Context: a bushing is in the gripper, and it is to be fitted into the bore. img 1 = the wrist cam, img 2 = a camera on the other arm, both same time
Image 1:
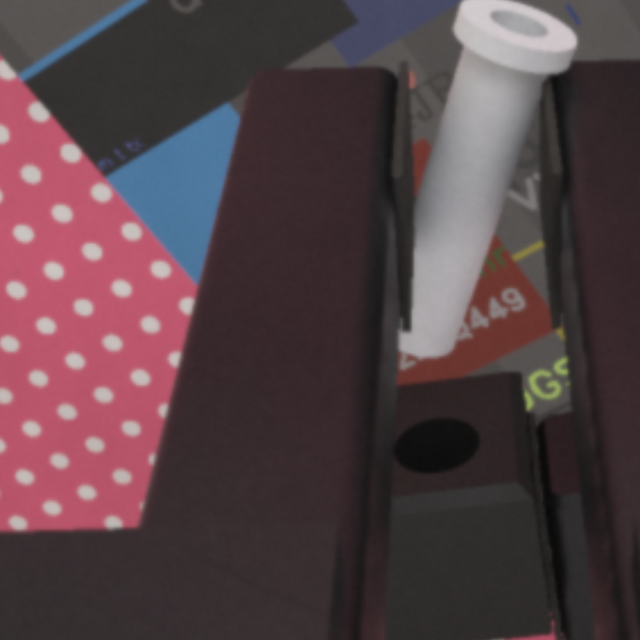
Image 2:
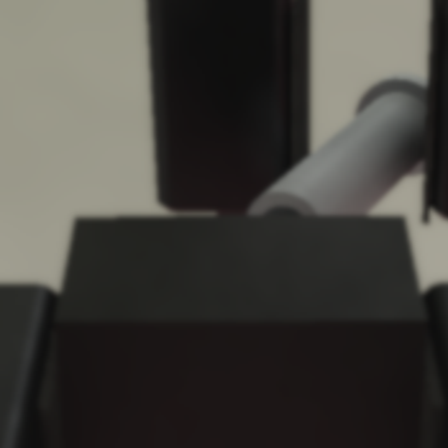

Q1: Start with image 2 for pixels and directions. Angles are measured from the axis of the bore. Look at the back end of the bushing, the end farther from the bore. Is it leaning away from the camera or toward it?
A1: Away
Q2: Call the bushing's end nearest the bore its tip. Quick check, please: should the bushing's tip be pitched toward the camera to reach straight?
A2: No
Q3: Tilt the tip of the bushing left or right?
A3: Right
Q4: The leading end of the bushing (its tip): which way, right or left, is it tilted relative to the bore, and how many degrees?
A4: Left, 24°
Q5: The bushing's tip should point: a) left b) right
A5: b
